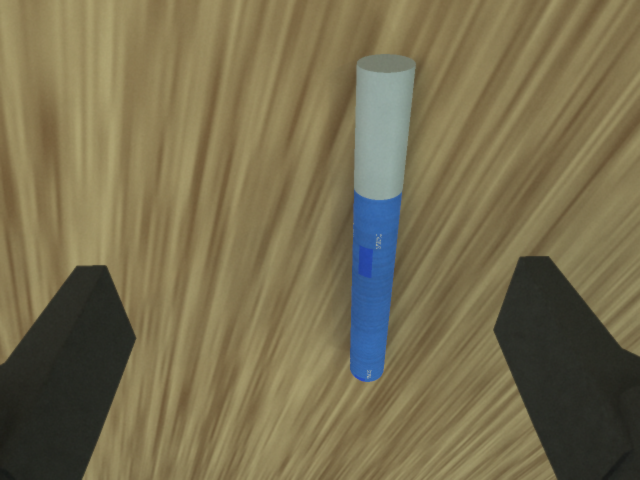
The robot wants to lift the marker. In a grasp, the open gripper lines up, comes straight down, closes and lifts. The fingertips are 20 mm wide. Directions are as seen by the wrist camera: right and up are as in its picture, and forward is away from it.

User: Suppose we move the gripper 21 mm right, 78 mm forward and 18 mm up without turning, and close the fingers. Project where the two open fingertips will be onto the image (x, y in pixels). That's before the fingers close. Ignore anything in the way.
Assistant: (277, 223) and (474, 219)

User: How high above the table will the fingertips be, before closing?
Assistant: 6 mm

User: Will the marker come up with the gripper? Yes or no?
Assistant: Yes
